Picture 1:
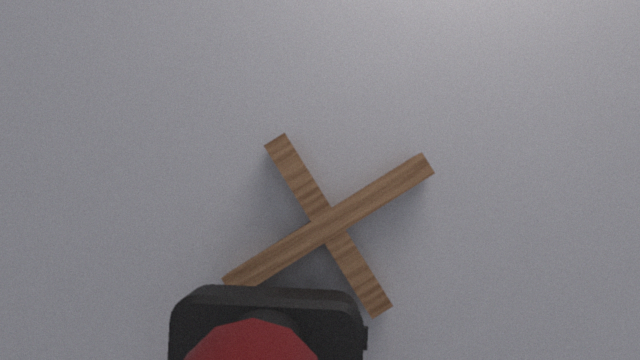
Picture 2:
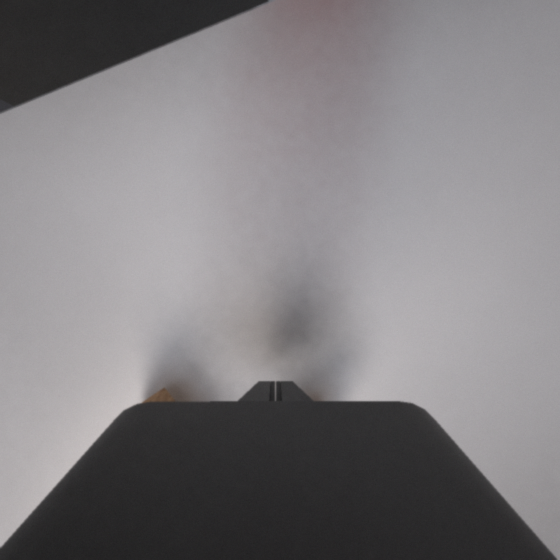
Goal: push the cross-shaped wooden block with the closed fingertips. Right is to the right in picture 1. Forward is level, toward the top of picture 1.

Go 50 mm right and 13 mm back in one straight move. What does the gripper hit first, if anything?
Nothing
